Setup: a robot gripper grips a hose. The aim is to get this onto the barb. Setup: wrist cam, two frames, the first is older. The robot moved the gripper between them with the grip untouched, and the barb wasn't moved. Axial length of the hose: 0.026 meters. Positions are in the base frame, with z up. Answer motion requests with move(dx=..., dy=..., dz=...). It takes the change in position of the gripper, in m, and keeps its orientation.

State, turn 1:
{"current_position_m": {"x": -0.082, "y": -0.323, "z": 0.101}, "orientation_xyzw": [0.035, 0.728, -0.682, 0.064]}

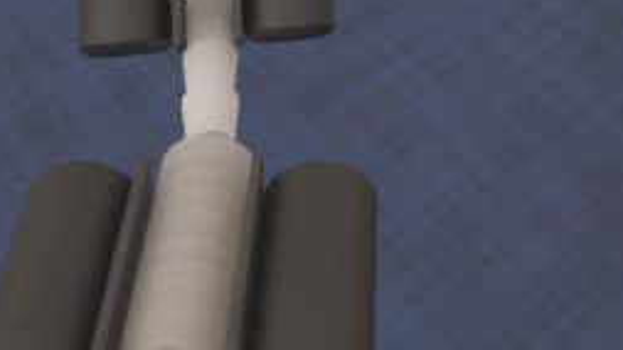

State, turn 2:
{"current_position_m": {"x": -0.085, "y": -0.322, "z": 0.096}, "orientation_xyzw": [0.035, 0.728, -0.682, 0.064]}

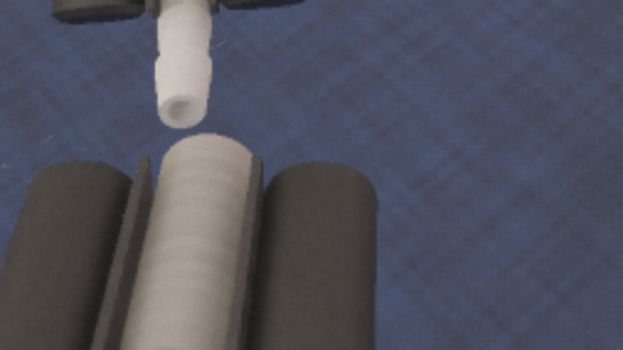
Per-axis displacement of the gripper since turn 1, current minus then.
{"x": -0.003, "y": 0.001, "z": -0.005}
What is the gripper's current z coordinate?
0.096 m
